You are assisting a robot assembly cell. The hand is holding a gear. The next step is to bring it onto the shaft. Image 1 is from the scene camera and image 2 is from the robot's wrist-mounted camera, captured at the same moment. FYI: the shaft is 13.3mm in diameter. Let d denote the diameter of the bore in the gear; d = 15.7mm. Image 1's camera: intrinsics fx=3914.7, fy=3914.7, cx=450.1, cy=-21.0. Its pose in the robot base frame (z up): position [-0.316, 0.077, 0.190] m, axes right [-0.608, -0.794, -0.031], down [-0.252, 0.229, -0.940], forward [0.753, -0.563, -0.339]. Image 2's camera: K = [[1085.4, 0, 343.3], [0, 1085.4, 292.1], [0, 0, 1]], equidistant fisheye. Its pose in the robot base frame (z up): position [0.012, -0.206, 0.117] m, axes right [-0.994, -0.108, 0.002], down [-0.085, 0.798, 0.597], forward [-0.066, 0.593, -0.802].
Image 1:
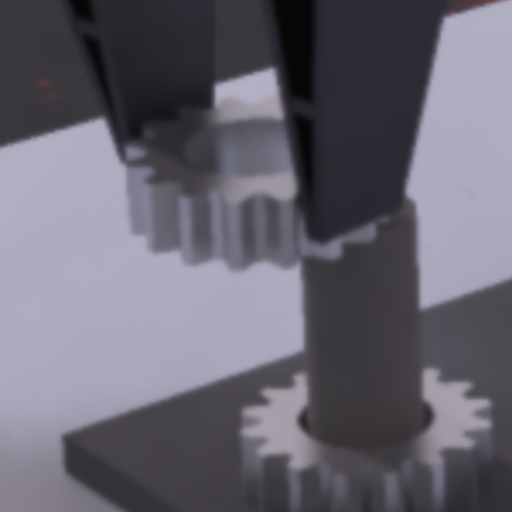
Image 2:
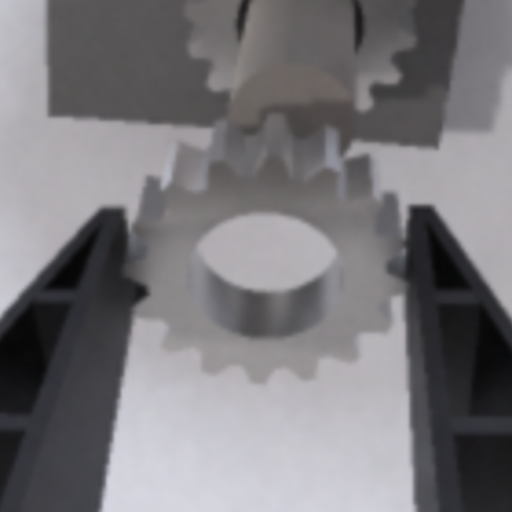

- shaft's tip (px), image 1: [357, 210]
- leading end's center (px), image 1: [259, 214]
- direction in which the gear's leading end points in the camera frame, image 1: [0.03, 0.93, 0.37]
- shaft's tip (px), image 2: [292, 122]
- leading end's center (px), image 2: [267, 233]
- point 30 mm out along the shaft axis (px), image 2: [277, 299]
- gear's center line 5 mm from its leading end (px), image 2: [266, 260]
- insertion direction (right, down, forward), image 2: [0.00, -0.60, 0.80]
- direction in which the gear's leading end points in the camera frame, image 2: [-0.03, -0.61, 0.79]
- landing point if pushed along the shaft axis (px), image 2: [269, 220]
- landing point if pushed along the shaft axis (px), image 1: [260, 235]
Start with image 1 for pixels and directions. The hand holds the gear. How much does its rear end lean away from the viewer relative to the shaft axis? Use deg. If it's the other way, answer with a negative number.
-2
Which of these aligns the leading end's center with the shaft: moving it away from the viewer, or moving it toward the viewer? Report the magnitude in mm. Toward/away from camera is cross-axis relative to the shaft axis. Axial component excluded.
away, 6 mm
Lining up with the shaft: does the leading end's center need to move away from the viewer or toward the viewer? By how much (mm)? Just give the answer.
away, 6 mm
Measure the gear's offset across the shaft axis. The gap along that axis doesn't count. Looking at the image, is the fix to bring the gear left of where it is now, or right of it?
The fix is to bring it right.
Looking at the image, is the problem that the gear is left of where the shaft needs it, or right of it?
It's left of it.
